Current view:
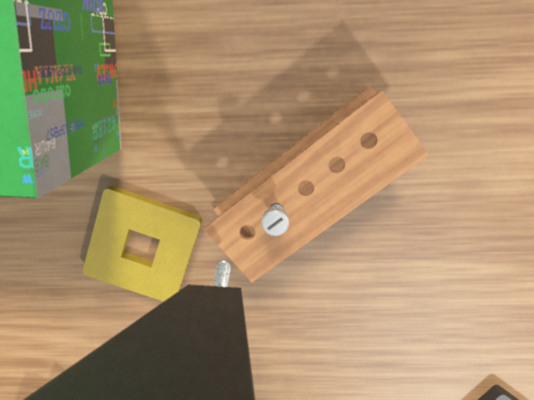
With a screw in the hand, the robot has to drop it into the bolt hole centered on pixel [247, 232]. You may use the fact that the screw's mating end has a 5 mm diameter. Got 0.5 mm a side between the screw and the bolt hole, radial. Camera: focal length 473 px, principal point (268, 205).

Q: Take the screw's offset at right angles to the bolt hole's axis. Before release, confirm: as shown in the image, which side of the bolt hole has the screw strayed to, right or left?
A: Left

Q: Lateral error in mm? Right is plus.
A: -5.4 mm

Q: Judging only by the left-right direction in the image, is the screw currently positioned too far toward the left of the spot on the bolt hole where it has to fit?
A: Yes

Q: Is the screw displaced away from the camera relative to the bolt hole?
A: Yes

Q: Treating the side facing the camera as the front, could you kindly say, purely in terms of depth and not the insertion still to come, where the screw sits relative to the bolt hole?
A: Behind it

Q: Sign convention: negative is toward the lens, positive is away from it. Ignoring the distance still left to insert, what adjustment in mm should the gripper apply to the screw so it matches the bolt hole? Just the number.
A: -12.4

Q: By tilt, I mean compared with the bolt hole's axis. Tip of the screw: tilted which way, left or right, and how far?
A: 3.0° to the left

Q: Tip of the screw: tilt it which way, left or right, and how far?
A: 3.0° to the right
